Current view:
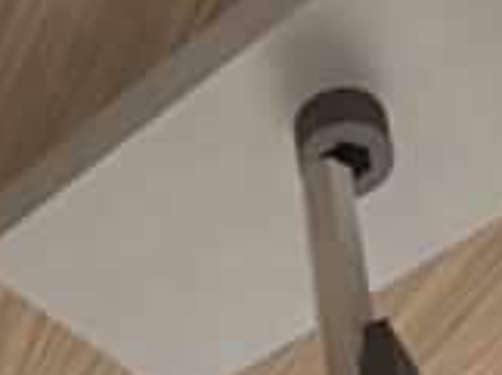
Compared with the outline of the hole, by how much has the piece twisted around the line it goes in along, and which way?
Clockwise, 13°.
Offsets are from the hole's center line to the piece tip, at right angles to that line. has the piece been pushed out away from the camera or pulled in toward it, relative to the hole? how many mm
pulled in toward the camera, 6.0 mm
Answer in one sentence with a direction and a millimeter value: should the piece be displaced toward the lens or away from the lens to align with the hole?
It should be displaced 6.0 mm away from the lens.
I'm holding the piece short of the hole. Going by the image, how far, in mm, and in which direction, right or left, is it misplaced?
2.7 mm, left
